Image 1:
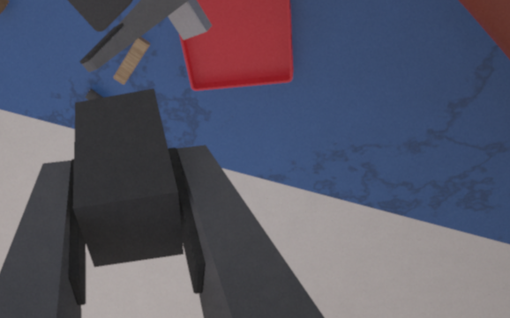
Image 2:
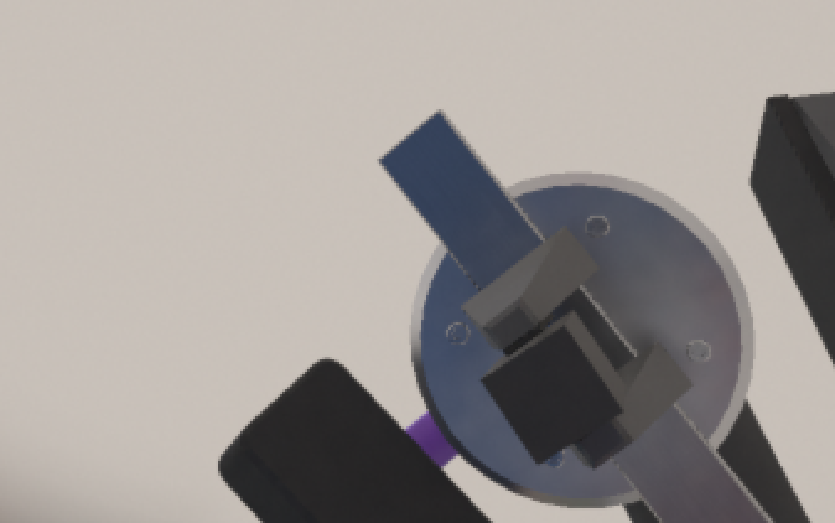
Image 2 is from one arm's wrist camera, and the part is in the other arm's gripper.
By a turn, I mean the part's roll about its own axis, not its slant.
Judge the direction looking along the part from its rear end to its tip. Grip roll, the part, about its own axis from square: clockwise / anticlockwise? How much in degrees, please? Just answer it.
Anticlockwise, 4°
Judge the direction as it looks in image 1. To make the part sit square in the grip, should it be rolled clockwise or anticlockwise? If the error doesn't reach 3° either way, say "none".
Clockwise
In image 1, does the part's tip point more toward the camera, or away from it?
Away
